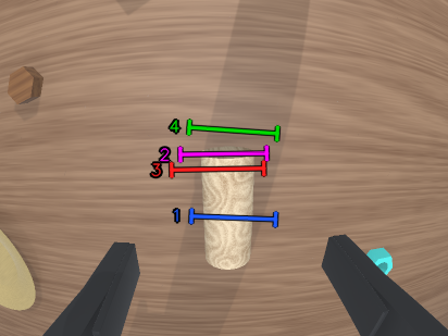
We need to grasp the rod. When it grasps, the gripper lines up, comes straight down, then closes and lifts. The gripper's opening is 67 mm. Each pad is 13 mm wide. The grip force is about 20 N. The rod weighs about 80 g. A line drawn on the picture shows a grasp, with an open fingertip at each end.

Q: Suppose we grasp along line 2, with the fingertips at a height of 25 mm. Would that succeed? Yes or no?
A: Yes
